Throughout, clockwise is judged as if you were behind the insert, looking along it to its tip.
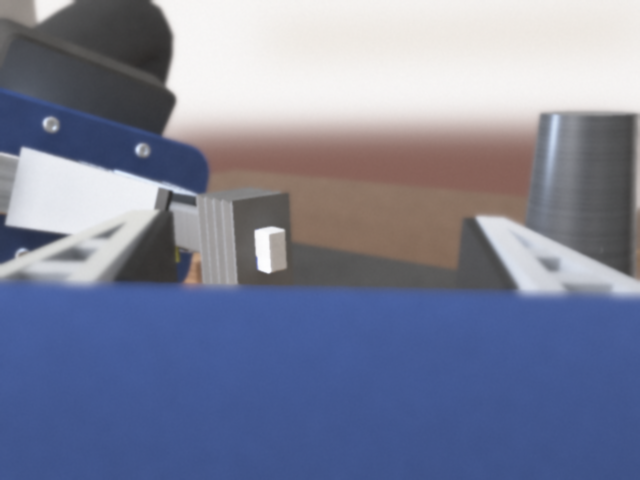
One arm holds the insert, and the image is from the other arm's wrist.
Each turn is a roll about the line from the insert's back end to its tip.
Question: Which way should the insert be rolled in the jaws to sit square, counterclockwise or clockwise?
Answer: Counterclockwise
